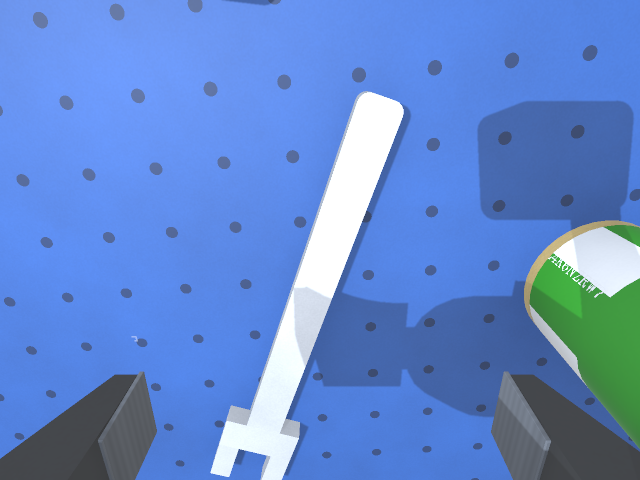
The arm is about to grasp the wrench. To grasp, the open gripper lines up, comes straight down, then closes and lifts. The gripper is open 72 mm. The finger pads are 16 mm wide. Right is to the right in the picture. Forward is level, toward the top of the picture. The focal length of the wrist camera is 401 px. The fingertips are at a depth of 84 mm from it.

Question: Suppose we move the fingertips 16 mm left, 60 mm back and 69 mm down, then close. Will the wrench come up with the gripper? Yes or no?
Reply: Yes
